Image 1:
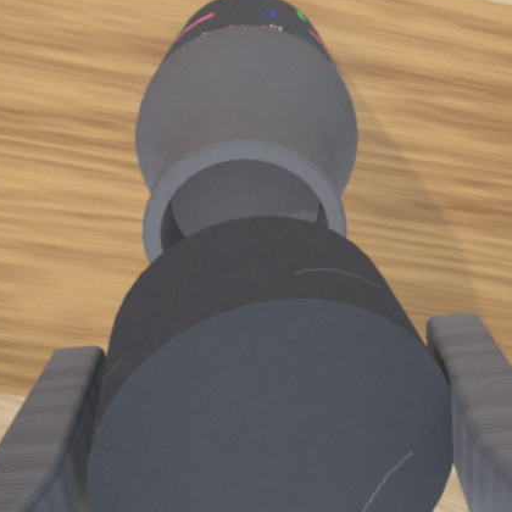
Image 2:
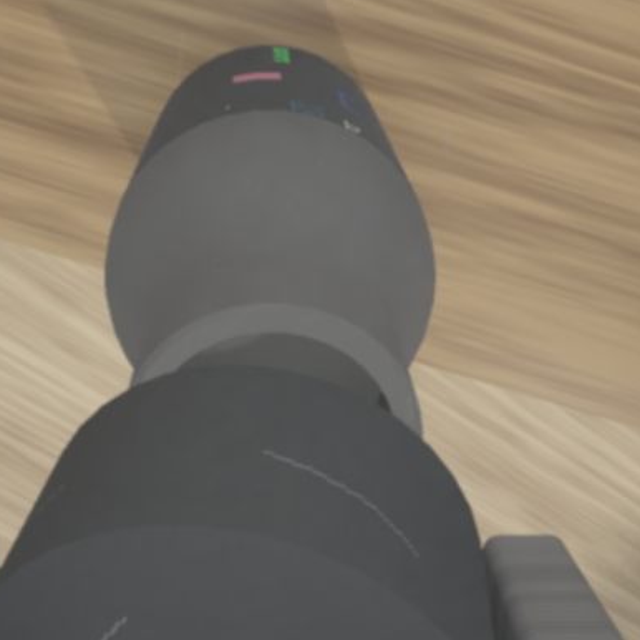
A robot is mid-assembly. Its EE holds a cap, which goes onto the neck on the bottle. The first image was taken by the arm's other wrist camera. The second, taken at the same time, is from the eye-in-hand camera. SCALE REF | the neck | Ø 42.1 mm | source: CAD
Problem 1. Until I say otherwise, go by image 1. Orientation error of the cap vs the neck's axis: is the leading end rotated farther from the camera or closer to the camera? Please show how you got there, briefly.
Leading end at [257, 348]
20 mm back along its center line: [277, 452]
If it were straight, that would be at [258, 461]
The difference has a component of 7.0 px closer to the camera
At about 6.05 px/mm, that's 7.0 / 6.05 = 1.2 mm
Its tail end leans asin(1.2 / 20) = 3° that way, so its leading end points farther from the camera
So: Farther

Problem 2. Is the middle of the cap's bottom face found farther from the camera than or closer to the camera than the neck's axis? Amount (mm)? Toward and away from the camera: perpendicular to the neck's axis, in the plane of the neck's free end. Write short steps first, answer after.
Image 1: leading end at [257, 348], neck at [245, 237]
Image 2: leading end at [256, 552], neck at [271, 443]
Let g be the gap along the axis, d the offset away from image 1's camera, and s the offset to the right in image 1
s ≈ 2.4 mm
In image 1 it looks 17.5 mm out along the axis: 0.52 g + 0.85 d - 0.02 s = 17.5
In image 2 it looks 11.1 mm out along the axis: 0.58 g - 0.8 d - 0.11 s = 11.1
Solving: g = 26.1 mm, d = 4.7 mm
So: 4.7 mm farther

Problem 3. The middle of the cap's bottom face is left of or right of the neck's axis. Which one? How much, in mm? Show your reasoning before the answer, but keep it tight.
Leading end at [257, 348], neck at [245, 237]
Gap along the axis ≈ 26.0 mm
Pushed straight on, it lands at [256, 257]
Its miss has a component of 11.6 px right
Scale that way ≈ 4.87 px/mm
Offset = 11.6 / 4.87 = 2.4 mm
So: 2.4 mm right

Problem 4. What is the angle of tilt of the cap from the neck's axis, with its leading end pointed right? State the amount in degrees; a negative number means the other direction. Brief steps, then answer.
Leading end at [257, 348]
20 mm back along its center line: [277, 452]
If it were straight, that would be at [258, 461]
The difference has a component of 19.1 px right
At about 7.72 px/mm, that's 19.1 / 7.72 = 2.5 mm
Its tail end leans asin(2.5 / 20) = 7° that way, so its leading end points left
So: -7
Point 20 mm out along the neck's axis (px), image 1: [243, 300]
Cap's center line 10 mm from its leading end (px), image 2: [242, 630]
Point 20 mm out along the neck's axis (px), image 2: [272, 549]
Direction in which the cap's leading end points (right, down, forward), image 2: [0.16, -0.33, 0.93]
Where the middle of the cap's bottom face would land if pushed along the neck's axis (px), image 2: [258, 412]
